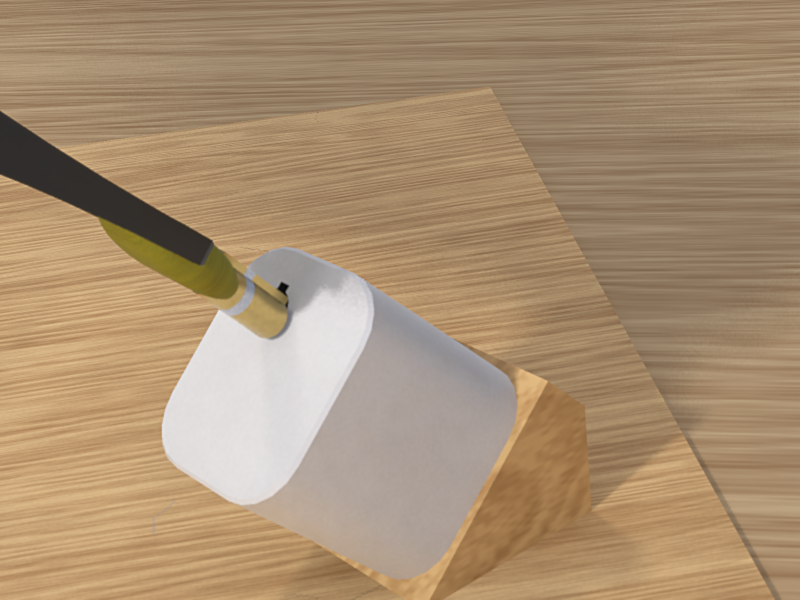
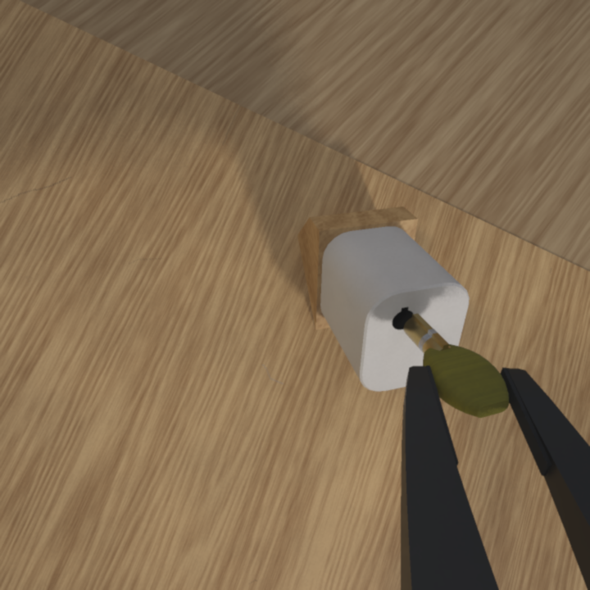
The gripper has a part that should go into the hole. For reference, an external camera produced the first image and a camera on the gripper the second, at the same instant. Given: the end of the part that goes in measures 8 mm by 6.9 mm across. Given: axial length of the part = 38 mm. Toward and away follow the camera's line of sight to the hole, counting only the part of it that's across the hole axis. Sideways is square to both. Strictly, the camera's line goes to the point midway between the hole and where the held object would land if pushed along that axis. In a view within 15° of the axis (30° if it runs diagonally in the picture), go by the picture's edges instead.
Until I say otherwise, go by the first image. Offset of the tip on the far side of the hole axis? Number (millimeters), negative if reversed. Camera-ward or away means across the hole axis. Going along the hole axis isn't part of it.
-3
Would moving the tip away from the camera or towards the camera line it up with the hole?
away
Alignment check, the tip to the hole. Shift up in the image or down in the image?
up
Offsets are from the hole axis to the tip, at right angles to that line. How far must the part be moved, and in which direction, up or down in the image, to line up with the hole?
2 mm up
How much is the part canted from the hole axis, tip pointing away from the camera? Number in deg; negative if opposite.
2
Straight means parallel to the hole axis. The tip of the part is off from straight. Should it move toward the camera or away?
toward
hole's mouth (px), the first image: (271, 308)
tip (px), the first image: (271, 320)
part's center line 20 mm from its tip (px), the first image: (194, 265)
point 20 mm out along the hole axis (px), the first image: (188, 258)
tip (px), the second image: (413, 325)
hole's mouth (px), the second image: (403, 320)
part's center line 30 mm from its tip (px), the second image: (472, 387)
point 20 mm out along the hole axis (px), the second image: (435, 361)
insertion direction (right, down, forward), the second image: [-0.27, -0.54, 0.80]
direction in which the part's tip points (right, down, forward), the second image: [-0.31, -0.48, 0.82]
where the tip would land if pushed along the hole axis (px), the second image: (411, 323)
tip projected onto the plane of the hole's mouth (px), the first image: (276, 323)
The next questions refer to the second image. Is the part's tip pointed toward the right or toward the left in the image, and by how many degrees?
Toward the left, 4°
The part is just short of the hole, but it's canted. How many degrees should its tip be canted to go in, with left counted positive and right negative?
-4°
